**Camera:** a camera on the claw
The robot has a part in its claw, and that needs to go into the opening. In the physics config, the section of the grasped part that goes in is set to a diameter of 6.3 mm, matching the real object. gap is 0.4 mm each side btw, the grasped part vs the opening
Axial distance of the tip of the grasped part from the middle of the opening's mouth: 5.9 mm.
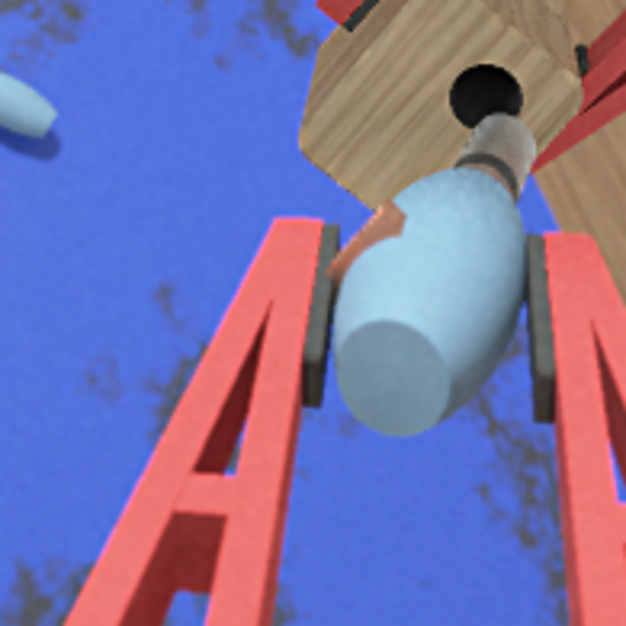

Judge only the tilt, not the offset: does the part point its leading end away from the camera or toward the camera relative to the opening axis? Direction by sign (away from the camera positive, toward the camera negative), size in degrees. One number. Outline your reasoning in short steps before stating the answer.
Leading end at (503, 145)
30 mm back along its center line: (437, 283)
If it were straight, that would be at (518, 343)
The difference has a component of 54.9 px toward the camera
At about 12.22 px/mm, that's 54.9 / 12.22 = 4.5 mm
Its back end leans asin(4.5 / 30) = 9° that way, so its leading end points away from the camera
Answer: 9

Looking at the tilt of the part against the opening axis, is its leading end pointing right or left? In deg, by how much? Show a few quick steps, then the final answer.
Leading end at (503, 145)
30 mm back along its center line: (437, 283)
If it were straight, that would be at (518, 343)
The difference has a component of 76.7 px left
At about 13.34 px/mm, that's 76.7 / 13.34 = 5.7 mm
Its back end leans asin(5.7 / 30) = 11° that way, so its leading end points right
Answer: 11 degrees right

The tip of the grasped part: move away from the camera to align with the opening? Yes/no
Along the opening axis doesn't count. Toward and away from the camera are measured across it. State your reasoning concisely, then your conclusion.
Leading end at (503, 145), opening at (486, 98)
Gap along the axis ≈ 5.9 mm
Pushed straight in, it lands at (501, 116)
Its miss has a component of 18.4 px away from the camera
Scale that way ≈ 9.3 px/mm
Offset = 18.4 / 9.3 = 2.0 mm
Answer: no
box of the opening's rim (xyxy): [450, 64, 521, 132]
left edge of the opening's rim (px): (450, 99)
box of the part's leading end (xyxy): [471, 113, 536, 177]
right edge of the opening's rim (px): (521, 97)
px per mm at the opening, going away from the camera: 9.3
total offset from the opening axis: 2.5 mm
